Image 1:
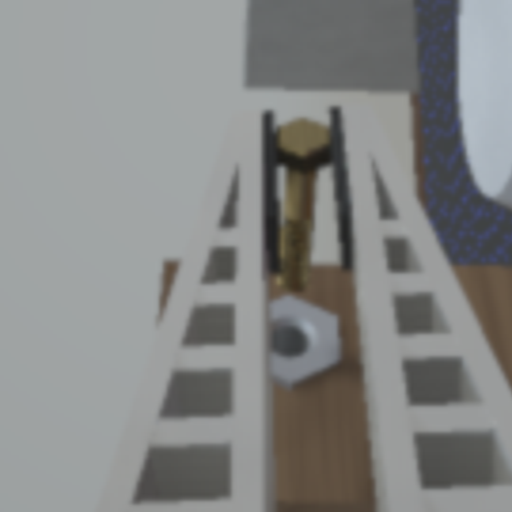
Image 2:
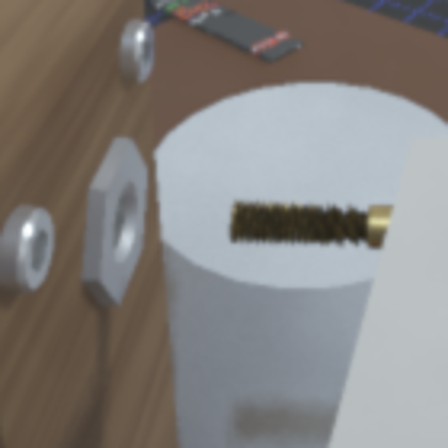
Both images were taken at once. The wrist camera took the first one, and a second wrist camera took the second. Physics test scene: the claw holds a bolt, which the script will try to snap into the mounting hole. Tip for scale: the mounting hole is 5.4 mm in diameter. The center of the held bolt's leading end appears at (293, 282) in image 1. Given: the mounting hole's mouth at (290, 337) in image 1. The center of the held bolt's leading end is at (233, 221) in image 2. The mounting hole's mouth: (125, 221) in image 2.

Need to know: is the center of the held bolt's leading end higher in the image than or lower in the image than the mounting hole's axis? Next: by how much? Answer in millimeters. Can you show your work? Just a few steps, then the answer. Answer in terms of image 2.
Leading end at (233, 221), mounting hole at (125, 221)
Gap along the axis ≈ 9.4 mm
Pushed straight in, it lands at (127, 216)
Its miss has a component of 4.8 px up in the image
Scale that way ≈ 11.63 px/mm
Offset = 4.8 / 11.63 = 0.4 mm
Final answer: higher, 0.4 mm
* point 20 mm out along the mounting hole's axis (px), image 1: (298, 224)
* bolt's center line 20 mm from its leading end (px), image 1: (302, 160)
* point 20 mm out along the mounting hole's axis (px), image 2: (350, 230)
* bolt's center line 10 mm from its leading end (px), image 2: (344, 225)
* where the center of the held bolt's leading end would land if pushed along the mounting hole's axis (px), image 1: (290, 333)
